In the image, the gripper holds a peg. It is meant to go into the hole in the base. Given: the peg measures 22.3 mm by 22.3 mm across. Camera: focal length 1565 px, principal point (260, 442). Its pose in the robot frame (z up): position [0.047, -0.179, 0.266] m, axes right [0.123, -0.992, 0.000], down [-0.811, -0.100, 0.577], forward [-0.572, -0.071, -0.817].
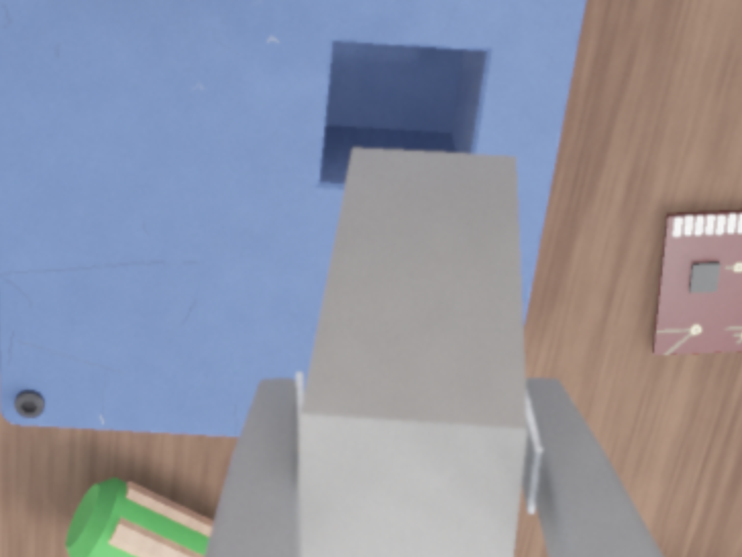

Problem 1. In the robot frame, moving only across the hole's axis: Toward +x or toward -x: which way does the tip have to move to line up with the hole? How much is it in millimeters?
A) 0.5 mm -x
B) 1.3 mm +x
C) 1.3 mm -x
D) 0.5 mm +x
B
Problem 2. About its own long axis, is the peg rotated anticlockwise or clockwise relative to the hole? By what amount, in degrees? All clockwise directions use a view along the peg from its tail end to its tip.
Anticlockwise, 4°
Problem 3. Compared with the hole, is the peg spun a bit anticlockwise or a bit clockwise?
anticlockwise
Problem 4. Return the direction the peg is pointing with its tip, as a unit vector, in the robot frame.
[-0.04, -0.13, -0.99]
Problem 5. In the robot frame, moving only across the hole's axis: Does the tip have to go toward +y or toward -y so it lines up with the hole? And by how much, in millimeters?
+y, 1.7 mm
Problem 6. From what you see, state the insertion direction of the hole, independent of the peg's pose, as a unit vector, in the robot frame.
[0.00, 0.00, -1.00]
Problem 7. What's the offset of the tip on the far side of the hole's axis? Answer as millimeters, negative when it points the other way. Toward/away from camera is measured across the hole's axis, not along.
1.8
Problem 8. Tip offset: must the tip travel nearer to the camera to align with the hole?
Yes
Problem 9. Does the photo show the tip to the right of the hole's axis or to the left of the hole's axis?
Right
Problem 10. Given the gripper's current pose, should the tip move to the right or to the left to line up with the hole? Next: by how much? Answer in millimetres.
Left, 1.2 mm
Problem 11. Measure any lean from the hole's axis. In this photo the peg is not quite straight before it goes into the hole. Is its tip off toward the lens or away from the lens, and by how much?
Away from the lens, 4°
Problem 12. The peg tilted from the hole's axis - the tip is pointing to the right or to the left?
Right
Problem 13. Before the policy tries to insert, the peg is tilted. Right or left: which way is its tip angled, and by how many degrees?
Right, 6 degrees
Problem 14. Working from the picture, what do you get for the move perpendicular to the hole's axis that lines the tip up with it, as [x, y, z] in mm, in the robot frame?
[1.3, 1.7, 0.0]
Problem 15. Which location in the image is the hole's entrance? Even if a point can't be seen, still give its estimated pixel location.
(401, 120)
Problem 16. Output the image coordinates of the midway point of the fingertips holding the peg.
(407, 402)
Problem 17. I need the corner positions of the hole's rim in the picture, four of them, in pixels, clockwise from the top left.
(333, 42), (487, 52), (465, 193), (319, 184)
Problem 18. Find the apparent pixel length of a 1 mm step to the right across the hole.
6.4
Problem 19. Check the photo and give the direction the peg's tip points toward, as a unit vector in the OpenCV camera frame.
[0.12, -0.53, 0.84]
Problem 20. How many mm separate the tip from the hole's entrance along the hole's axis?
33.5 mm
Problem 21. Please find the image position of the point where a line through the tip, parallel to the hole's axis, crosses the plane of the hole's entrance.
(410, 128)
